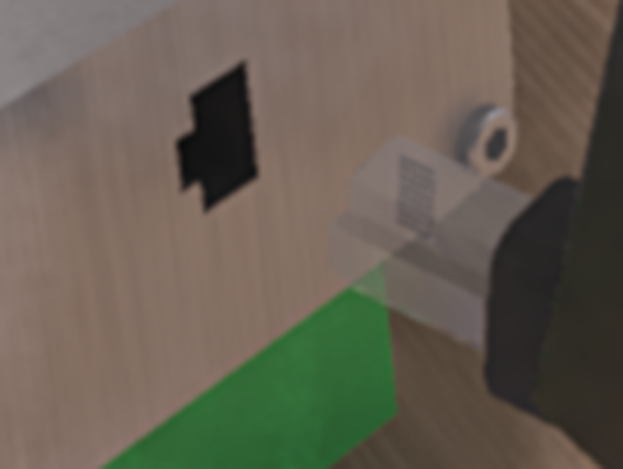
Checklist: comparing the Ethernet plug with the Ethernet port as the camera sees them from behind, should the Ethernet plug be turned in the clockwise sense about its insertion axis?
Yes
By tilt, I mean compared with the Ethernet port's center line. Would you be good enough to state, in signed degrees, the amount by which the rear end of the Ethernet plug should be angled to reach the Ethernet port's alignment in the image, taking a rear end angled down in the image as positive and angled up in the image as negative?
-4°
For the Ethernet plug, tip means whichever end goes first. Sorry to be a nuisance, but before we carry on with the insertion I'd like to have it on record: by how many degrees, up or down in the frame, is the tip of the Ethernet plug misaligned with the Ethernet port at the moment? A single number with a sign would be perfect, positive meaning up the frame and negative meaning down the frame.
+4°
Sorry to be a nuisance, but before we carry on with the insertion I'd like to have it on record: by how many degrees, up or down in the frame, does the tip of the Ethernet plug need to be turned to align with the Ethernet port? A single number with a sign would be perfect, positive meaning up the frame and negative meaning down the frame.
-4°
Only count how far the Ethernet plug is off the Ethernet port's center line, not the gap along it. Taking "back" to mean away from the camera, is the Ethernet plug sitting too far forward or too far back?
too far forward
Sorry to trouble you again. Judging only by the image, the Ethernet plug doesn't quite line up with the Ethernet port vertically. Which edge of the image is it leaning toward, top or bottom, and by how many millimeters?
Bottom, 1.1 mm
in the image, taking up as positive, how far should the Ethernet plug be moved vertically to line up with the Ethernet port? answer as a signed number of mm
+1.1 mm
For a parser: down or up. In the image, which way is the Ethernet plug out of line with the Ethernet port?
down
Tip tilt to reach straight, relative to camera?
11° away from the camera.
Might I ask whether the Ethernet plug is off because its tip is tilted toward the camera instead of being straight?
Yes
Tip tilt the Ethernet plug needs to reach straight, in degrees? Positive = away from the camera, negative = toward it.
+11°
